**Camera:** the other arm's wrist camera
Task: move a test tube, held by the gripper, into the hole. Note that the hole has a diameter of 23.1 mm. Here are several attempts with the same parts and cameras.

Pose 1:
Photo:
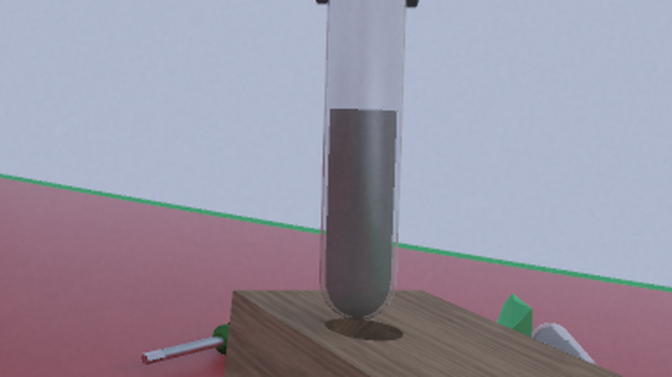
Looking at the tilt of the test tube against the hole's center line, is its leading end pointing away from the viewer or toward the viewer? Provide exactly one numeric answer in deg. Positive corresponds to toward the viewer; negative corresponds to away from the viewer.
0
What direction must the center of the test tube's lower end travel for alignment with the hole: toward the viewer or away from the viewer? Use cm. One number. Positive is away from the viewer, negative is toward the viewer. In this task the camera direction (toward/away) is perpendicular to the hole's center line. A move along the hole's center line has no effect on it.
0.03
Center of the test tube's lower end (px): (356, 318)
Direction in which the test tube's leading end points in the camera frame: [-0.03, 0.99, 0.12]

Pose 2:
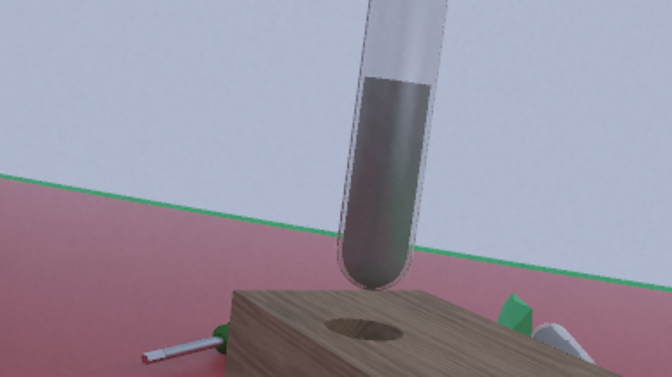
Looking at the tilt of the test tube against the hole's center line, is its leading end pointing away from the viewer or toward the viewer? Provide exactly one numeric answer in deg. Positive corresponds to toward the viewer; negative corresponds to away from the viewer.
0
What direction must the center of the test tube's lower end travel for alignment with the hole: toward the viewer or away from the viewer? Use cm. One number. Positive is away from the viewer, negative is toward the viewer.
0.00
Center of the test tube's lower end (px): (369, 289)
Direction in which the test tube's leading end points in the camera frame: [-0.13, 0.98, 0.11]

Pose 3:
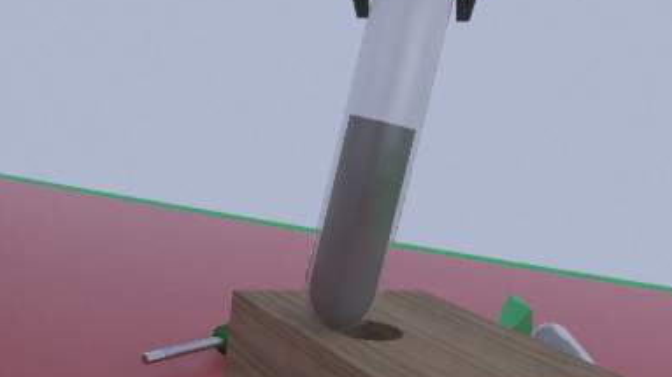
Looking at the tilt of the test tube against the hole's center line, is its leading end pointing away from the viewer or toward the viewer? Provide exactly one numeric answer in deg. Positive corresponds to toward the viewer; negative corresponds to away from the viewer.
1
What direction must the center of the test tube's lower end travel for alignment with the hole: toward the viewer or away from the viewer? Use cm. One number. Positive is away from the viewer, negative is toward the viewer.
0.39
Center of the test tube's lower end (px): (333, 327)
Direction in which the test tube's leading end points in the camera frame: [-0.23, 0.97, 0.10]

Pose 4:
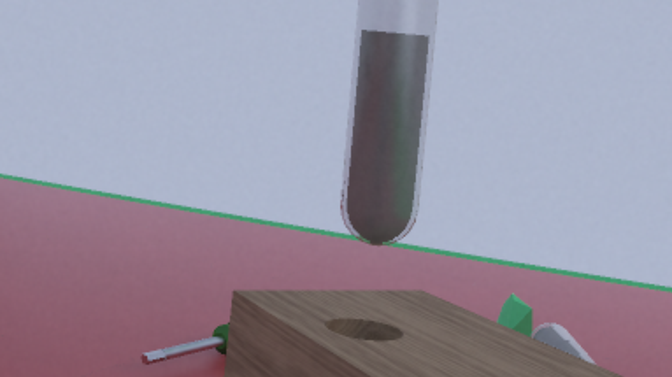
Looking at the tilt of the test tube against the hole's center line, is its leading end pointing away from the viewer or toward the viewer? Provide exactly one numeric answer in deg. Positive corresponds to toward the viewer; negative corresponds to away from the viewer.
-4
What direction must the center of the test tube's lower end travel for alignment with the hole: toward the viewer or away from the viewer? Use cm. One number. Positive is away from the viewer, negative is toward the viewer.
0.00
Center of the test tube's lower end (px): (376, 244)
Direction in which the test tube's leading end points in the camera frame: [-0.09, 0.98, 0.18]

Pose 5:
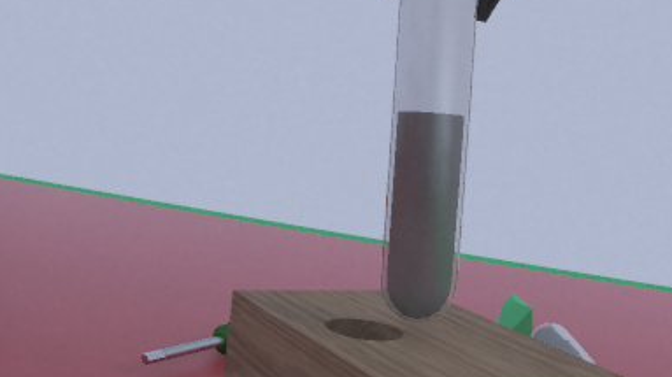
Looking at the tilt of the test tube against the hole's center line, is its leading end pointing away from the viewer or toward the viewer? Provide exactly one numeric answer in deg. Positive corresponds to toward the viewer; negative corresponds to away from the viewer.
-1
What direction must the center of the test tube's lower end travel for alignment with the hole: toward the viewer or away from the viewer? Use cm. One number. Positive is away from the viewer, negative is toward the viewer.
-0.24
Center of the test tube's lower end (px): (415, 320)
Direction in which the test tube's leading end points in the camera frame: [-0.06, 0.99, 0.13]

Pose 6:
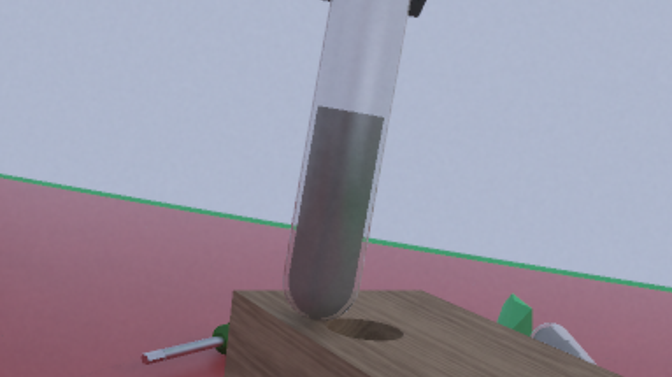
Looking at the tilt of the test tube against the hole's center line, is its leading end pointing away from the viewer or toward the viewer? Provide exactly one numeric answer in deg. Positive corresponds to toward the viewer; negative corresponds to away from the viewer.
1
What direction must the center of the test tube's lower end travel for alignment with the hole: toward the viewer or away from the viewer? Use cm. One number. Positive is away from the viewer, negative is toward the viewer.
0.25
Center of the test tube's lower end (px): (314, 318)
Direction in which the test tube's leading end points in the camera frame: [-0.17, 0.98, 0.10]

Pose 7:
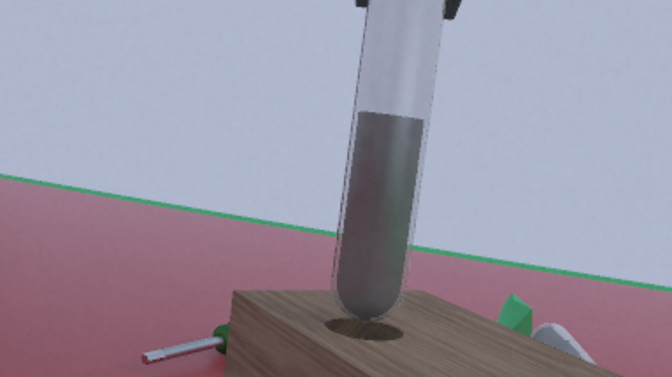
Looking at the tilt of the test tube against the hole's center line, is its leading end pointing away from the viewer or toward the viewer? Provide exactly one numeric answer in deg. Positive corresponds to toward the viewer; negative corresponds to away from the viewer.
0
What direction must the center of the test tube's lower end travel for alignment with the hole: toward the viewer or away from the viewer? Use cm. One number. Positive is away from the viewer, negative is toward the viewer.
-0.27
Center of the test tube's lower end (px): (363, 319)
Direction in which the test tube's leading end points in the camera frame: [-0.13, 0.98, 0.11]

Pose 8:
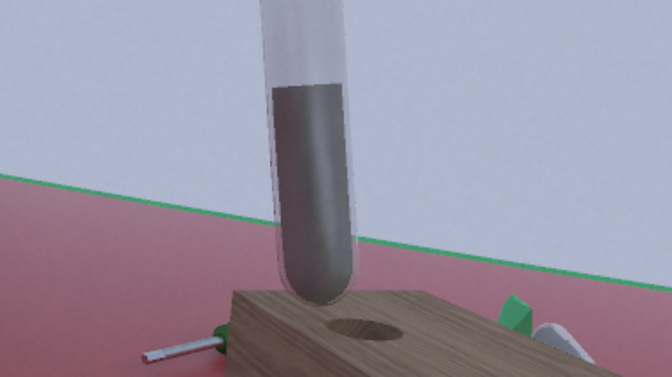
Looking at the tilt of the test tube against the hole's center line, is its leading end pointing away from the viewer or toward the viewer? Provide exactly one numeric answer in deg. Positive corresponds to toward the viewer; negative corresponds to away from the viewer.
0
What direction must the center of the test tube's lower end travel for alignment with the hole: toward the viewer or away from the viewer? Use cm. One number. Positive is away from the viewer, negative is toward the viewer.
1.27
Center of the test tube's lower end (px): (321, 305)
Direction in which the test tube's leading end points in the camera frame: [0.06, 0.99, 0.11]
